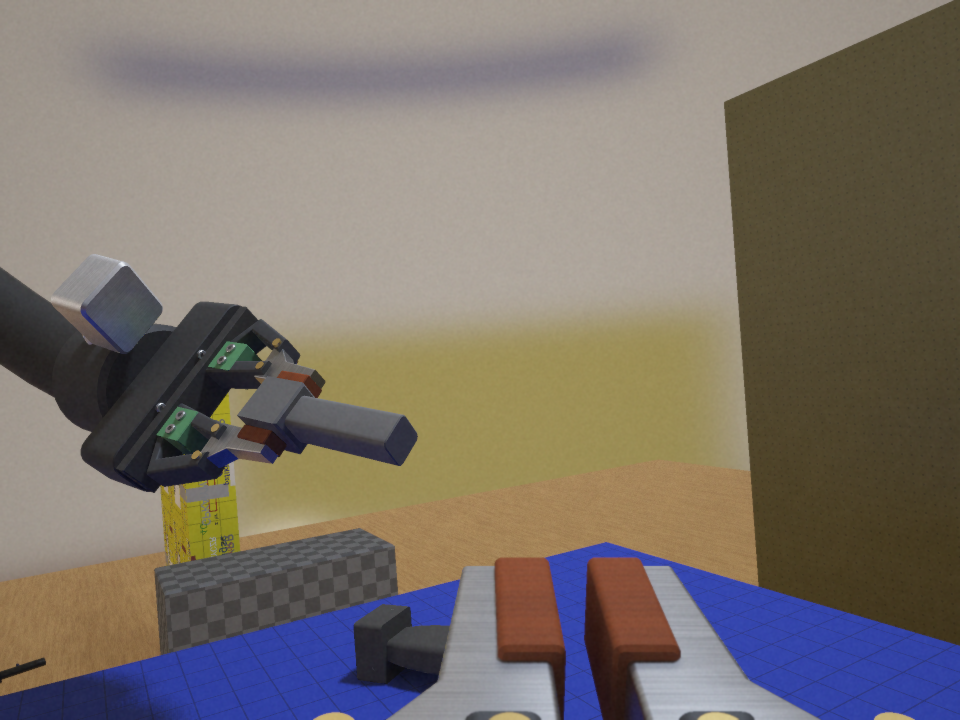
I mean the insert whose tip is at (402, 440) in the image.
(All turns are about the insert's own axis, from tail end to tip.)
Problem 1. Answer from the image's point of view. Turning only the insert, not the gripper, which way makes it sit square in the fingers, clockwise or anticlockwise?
anticlockwise
